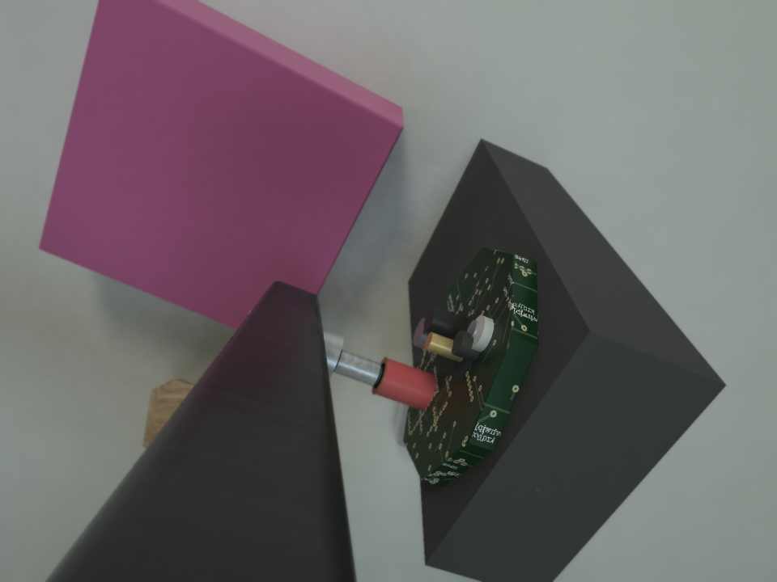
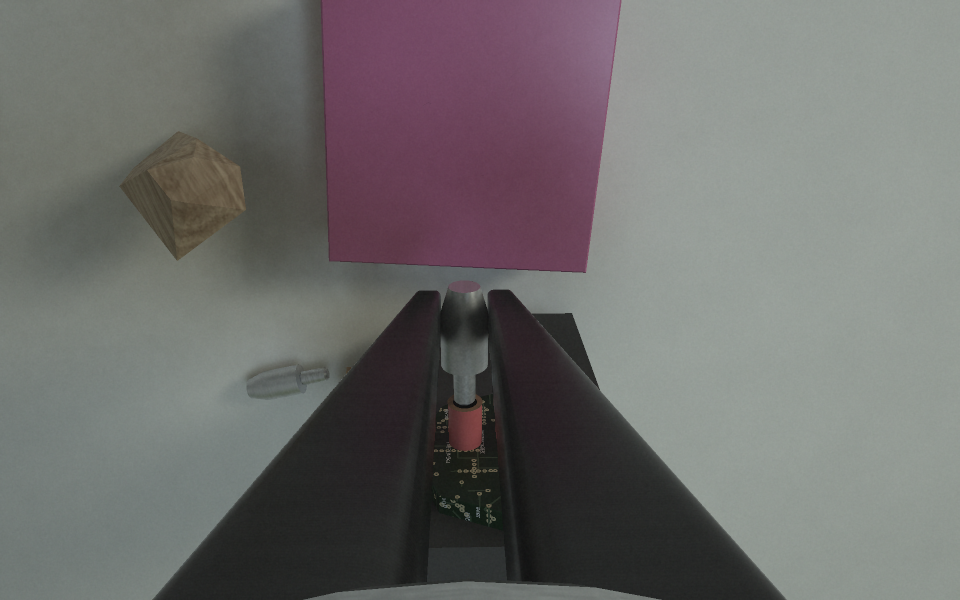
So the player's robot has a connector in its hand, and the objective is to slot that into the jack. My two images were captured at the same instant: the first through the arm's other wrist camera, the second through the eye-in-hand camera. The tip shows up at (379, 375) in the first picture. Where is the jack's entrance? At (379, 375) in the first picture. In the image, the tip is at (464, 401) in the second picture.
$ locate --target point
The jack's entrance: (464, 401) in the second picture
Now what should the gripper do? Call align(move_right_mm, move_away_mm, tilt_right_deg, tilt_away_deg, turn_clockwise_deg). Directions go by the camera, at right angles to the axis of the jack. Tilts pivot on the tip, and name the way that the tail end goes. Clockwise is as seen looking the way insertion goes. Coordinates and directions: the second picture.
align(0.1, 0.0, 0, 0, 0)

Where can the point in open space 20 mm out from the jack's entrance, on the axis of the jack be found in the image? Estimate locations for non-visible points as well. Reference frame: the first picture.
(296, 346)

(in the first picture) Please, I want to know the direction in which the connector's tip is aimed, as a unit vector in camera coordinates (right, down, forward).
[0.91, 0.36, 0.19]

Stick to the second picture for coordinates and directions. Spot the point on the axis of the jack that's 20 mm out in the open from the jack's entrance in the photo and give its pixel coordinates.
(464, 332)

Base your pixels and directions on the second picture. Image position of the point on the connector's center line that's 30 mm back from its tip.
(464, 294)

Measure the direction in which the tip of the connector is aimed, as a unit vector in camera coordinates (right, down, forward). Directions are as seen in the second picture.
[0.00, 0.92, 0.39]

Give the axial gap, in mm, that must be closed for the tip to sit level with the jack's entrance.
0.2 mm

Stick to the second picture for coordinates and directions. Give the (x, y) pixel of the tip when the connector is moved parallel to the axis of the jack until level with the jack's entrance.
(464, 401)

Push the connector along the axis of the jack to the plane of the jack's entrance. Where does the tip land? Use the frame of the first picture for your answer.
(379, 375)

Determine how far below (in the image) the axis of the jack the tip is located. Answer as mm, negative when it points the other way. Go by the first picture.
0.1
